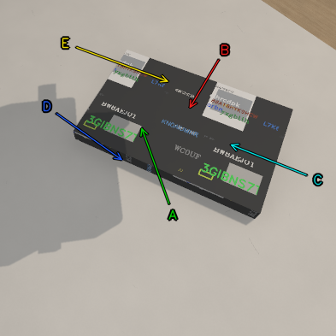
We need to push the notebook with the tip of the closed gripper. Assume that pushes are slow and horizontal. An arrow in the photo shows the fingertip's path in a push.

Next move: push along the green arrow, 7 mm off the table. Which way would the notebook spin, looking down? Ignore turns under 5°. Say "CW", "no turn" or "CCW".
CW
